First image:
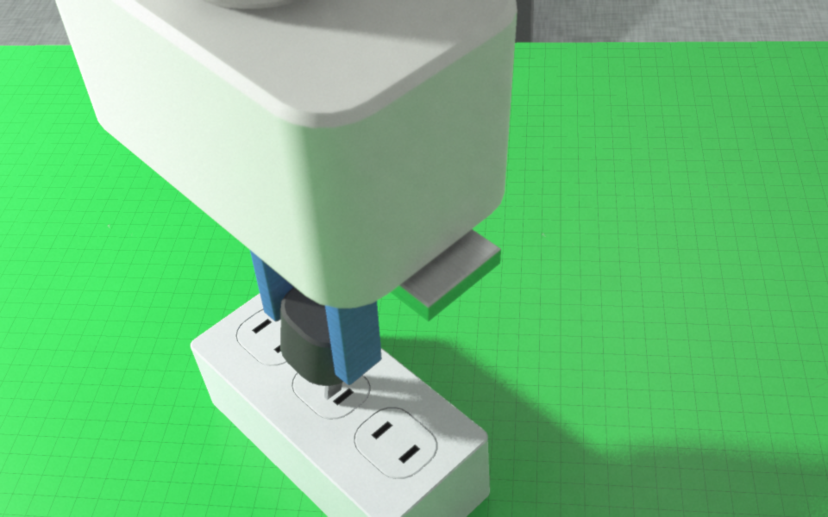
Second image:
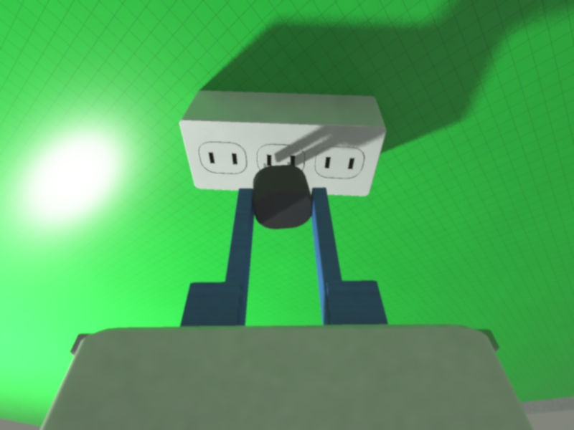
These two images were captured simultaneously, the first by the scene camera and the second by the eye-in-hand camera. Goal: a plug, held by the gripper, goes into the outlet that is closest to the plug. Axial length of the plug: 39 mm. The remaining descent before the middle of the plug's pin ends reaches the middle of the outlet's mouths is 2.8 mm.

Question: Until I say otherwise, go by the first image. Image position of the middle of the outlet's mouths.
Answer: (330, 385)
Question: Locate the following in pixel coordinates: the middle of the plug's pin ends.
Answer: (320, 381)
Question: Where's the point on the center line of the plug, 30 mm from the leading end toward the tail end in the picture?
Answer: (323, 327)
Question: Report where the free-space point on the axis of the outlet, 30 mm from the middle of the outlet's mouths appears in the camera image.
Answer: (317, 329)
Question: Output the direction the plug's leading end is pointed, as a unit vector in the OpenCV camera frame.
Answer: [-0.11, 0.66, 0.74]
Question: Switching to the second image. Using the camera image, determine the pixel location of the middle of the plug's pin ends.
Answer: (276, 167)
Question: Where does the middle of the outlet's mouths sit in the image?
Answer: (280, 160)
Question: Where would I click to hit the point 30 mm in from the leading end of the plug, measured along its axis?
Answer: (282, 199)
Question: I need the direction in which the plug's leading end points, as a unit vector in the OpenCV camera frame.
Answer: [-0.10, -0.62, 0.78]
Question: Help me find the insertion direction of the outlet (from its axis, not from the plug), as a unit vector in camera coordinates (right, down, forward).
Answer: [0.06, -0.70, 0.71]
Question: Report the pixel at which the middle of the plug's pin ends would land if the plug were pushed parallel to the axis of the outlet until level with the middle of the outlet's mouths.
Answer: (277, 164)
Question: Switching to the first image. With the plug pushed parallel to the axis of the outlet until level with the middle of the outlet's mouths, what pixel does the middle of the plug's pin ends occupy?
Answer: (321, 386)
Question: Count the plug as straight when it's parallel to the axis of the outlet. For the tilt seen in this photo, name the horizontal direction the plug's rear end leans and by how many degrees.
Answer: Right, 10.0°
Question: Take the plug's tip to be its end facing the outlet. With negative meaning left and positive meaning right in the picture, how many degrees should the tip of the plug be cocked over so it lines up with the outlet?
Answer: 10.0°
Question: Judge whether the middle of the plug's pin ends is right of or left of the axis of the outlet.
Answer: Left
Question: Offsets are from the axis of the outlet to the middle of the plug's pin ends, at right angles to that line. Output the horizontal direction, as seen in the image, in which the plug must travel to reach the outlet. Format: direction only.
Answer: right
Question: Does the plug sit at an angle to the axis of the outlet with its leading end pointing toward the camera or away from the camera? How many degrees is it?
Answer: Away, 4.7°
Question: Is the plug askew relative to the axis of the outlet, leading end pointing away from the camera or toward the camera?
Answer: Away
